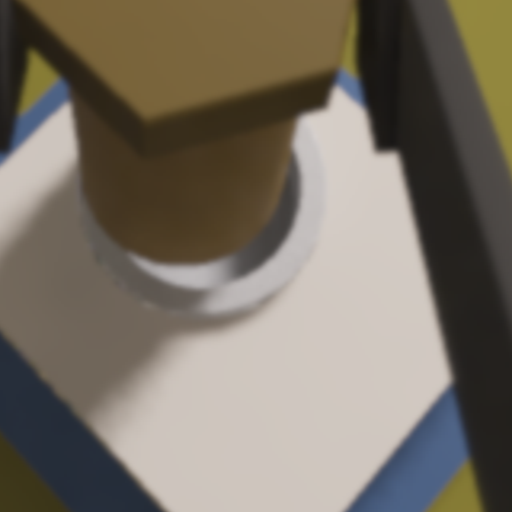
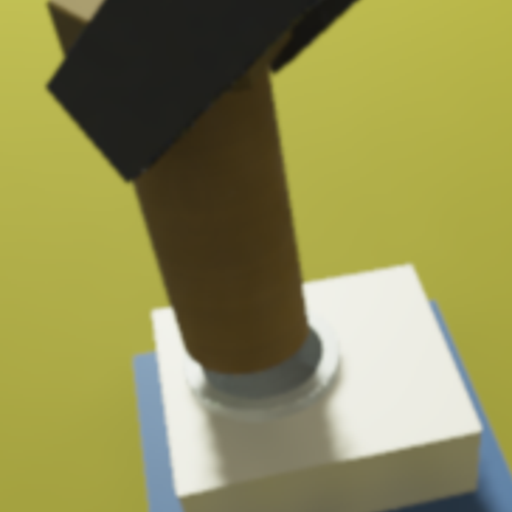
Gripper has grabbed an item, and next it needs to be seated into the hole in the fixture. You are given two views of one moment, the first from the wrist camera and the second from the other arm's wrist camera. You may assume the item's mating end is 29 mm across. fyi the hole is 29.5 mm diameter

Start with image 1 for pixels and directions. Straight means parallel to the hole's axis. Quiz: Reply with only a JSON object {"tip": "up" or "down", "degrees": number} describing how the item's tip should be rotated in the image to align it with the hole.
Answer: {"tip": "up", "degrees": 3}

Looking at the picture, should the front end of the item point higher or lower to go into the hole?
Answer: higher

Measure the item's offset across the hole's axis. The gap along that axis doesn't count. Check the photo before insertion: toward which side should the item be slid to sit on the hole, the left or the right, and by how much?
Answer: The right, 3.0 mm

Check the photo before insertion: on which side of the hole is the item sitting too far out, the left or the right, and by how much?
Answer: The left, 3.0 mm
